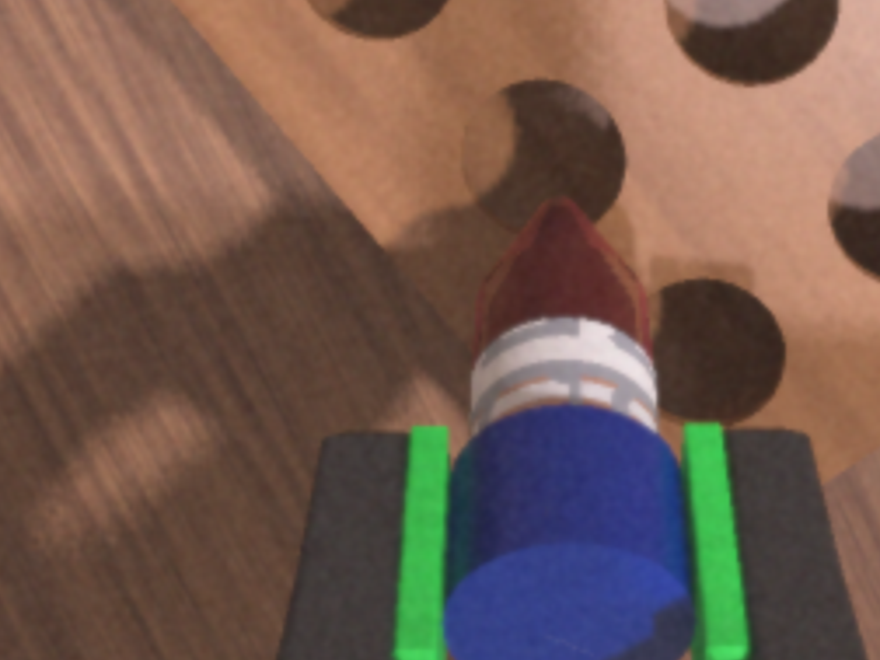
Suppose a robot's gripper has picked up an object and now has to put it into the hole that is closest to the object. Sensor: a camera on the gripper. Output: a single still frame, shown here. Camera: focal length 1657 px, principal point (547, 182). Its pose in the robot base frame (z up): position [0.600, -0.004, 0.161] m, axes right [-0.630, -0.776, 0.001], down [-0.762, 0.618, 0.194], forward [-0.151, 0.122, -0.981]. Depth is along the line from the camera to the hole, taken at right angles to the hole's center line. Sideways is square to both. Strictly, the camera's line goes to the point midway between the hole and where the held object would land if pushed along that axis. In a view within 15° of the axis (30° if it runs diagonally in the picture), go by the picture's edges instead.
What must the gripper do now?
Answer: Swing the object's tail end 14° to the left and 17° nearer to the camera, pivoting on its leading end. Shift the object 2.8 mm to the left and 2.9 mm nearer to the camera. Then slide it straight in.

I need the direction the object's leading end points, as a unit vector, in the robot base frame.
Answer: [0.35, -0.27, -0.90]

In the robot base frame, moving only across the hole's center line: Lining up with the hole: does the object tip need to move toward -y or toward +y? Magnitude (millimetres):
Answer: -y, 1.2 mm

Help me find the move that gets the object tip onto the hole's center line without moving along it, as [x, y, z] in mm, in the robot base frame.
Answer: [3.9, -1.2, 0.2]
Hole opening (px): (542, 160)
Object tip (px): (558, 212)
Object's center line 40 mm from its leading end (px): (569, 620)
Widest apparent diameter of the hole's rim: 167 px
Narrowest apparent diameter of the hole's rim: 158 px
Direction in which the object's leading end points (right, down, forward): [-0.01, -0.61, 0.79]
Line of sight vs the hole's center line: 18°
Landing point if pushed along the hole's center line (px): (561, 205)
